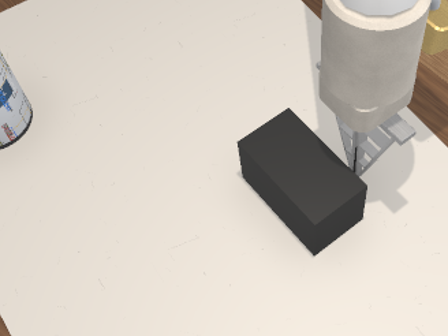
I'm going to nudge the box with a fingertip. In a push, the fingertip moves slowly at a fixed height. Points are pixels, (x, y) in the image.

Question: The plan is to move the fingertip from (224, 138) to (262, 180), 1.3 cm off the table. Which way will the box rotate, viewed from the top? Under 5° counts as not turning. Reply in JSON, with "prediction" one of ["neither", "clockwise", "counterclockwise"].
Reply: {"prediction": "counterclockwise"}
